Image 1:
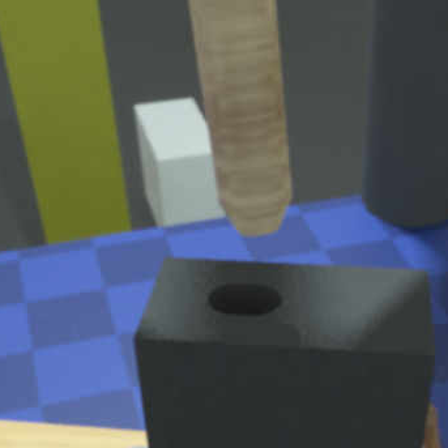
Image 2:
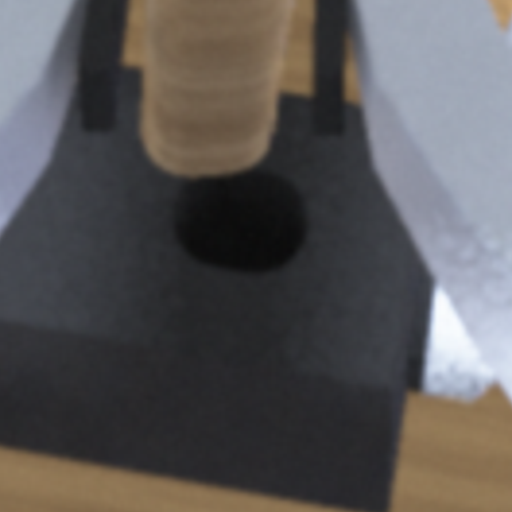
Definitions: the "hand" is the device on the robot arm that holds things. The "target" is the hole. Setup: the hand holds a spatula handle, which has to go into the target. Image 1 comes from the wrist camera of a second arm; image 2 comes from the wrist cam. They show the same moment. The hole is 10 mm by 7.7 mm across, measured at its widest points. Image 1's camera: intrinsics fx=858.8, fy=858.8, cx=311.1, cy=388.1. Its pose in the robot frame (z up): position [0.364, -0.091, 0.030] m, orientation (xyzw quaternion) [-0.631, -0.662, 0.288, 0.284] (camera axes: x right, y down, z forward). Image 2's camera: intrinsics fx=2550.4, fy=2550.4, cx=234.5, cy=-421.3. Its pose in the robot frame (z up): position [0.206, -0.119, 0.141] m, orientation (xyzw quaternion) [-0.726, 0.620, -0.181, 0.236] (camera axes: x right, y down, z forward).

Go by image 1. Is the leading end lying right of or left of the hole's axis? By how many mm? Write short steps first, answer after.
Leading end at (258, 227), hole at (244, 299)
Gap along the axis ≈ 11.5 mm
Pushed straight in, it lands at (259, 305)
Its miss has a component of 15.1 px right
Scale that way ≈ 7.54 px/mm
Offset = 15.1 / 7.54 = 2.0 mm
Answer: right, 2.0 mm

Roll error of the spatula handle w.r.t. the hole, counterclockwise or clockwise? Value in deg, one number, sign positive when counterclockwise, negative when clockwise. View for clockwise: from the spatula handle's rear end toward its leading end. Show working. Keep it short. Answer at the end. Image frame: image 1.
Across its leading end, its midline runs from (237, 231) to (279, 223)
Matched to the hole, that would run from (237, 227) to (279, 226)
So it's rolled about 17° counterclockwise
Answer: 17

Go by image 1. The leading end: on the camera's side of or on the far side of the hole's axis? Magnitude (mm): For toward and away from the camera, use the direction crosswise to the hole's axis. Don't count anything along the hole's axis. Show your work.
Image 1: leading end at (258, 227), hole at (244, 299)
Image 2: leading end at (205, 146), hole at (240, 218)
Let g be the gap along the axis, d the offset away from image 1's camera, and s the offset to the right in image 1
s ≈ 2.0 mm
In image 1 it looks 8.8 mm out along the axis: 0.84 g + 0.54 d - 0.01 s = 8.8
In image 2 it looks 5.2 mm out along the axis: 0.29 g - 0.94 d + 0.19 s = 5.2
Solving: g = 11.5 mm, d = -1.6 mm
Answer: camera's side, 1.6 mm

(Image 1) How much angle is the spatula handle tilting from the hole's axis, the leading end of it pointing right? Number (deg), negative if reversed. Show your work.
Leading end at (258, 227)
20 mm back along its center line: (239, 64)
If it were straight, that would be at (255, 63)
The difference has a component of 15.9 px left
At about 9.18 px/mm, that's 15.9 / 9.18 = 1.7 mm
Its rear end leans asin(1.7 / 20) = 5° that way, so its leading end points right
Answer: 5
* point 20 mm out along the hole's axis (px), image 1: (240, 157)
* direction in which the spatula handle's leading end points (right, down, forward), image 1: [0.06, 0.77, 0.64]
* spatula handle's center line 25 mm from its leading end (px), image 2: (217, 10)
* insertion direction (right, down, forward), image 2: [0.05, 0.51, 0.86]
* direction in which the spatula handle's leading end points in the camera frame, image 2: [-0.04, 0.52, 0.85]
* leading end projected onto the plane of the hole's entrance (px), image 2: (214, 197)
